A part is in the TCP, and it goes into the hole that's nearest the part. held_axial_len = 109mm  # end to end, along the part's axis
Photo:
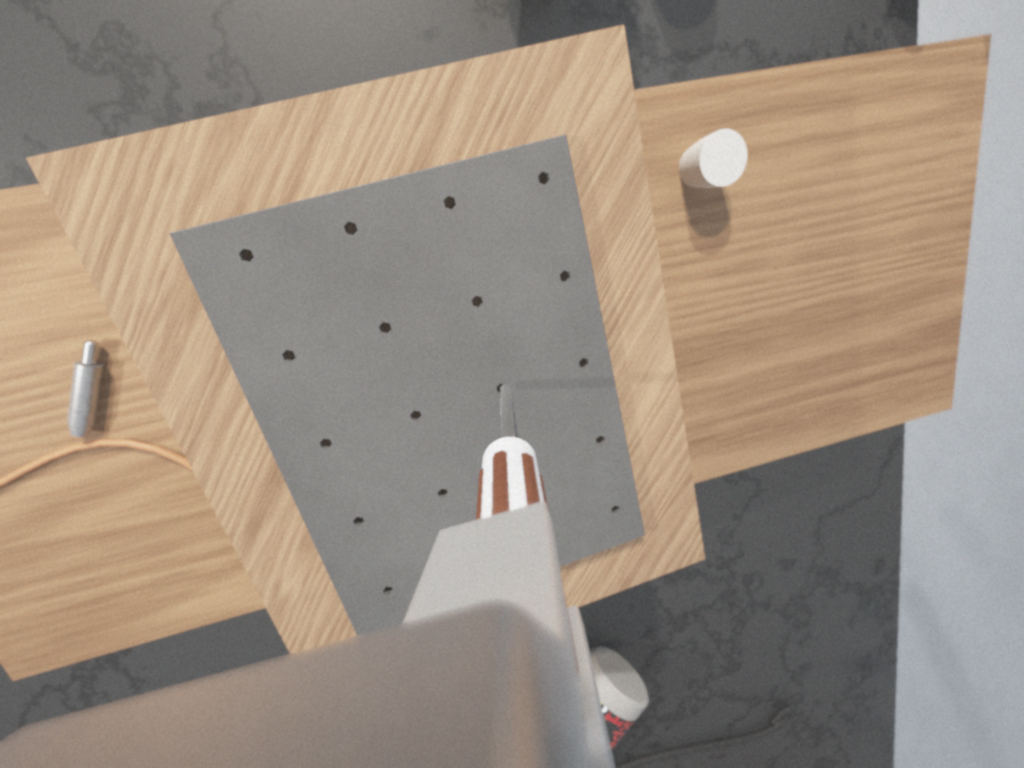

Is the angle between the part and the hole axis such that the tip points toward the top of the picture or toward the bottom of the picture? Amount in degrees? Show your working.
Tip at (505, 388)
50 mm back along its center line: (509, 457)
If it were straight, that would be at (545, 447)
The difference has a component of 8.6 px toward the bottom of the picture
At about 4.07 px/mm, that's 8.6 / 4.07 = 2.1 mm
Its back end leans asin(2.1 / 50) = 2° that way, so its tip points toward the top of the picture
So: 2° up
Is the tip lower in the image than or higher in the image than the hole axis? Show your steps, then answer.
Tip at (505, 388), hole at (501, 388)
Gap along the axis ≈ 3.3 mm
Pushed straight in, it lands at (503, 385)
Its miss has a component of 2.9 px toward the top of the picture
Scale that way ≈ 2.86 px/mm
Offset = 2.9 / 2.86 = 1.0 mm
So: Higher
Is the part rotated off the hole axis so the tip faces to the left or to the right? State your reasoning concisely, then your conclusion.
Tip at (505, 388)
50 mm back along its center line: (509, 457)
If it were straight, that would be at (545, 447)
The difference has a component of 35.8 px to the left
At about 4.3 px/mm, that's 35.8 / 4.3 = 8.3 mm
Its back end leans asin(8.3 / 50) = 10° that way, so its tip points to the right
So: Right
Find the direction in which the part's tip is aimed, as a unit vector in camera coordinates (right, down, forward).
[-0.03, -0.31, 0.95]
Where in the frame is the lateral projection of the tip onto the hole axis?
(503, 391)
